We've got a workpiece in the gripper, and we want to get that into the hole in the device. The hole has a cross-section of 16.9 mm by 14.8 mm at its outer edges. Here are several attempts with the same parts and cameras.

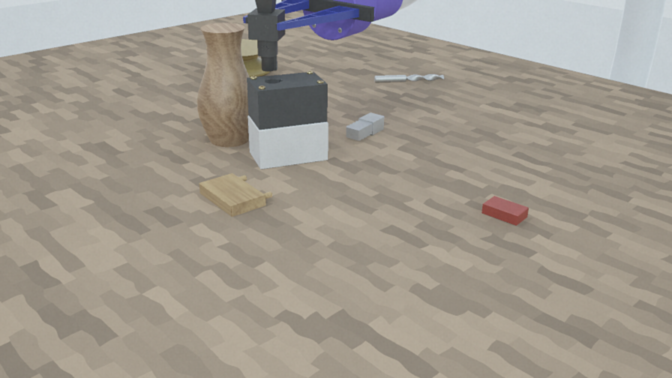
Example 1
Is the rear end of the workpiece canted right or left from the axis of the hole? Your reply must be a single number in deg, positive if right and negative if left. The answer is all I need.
0
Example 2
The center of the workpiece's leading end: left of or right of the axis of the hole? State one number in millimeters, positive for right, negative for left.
-4

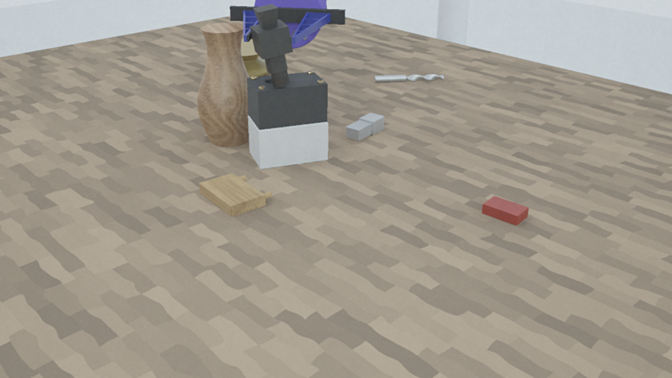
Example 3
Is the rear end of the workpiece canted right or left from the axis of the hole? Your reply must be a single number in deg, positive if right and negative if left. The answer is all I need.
-9
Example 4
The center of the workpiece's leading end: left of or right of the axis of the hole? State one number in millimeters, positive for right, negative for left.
+7
